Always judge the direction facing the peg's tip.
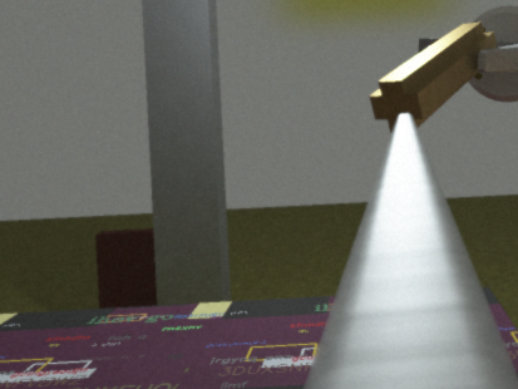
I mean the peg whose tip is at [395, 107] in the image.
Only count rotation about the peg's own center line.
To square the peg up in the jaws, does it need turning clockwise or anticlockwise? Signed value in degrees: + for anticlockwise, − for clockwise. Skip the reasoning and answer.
-10
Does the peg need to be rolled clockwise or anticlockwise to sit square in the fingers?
Clockwise
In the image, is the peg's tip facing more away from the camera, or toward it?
Toward
